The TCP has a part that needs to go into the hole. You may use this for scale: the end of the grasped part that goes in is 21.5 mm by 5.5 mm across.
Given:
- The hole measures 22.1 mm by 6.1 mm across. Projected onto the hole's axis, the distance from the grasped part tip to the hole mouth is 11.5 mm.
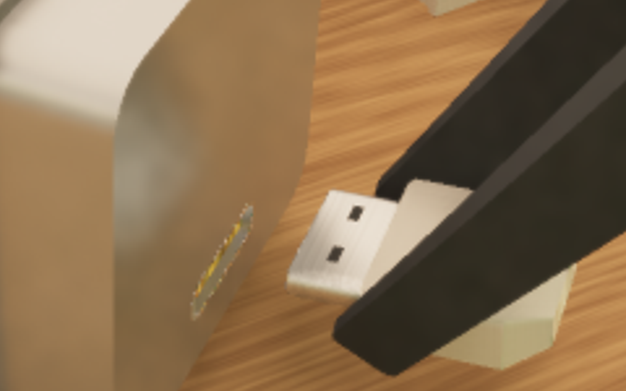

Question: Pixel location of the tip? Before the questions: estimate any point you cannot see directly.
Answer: [310, 240]
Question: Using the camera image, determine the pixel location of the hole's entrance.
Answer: [224, 258]
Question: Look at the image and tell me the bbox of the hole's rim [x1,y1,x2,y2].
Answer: [194, 206, 252, 313]
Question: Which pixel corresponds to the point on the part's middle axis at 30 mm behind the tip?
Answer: [508, 281]
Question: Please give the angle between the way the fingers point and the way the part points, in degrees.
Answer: 53°
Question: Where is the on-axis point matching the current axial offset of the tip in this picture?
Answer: [296, 281]
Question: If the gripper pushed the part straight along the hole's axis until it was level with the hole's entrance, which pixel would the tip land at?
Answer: [237, 218]
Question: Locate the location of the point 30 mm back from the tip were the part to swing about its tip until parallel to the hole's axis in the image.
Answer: [504, 299]
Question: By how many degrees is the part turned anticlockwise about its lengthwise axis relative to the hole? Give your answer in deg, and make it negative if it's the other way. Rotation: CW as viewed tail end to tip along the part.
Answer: 0
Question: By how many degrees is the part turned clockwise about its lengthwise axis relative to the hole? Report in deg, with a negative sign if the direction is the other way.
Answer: 0
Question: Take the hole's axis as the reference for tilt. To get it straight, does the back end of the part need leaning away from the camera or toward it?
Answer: Away from the camera
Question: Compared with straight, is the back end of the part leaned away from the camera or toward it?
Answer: Toward the camera
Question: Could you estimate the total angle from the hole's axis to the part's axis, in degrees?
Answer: 6°
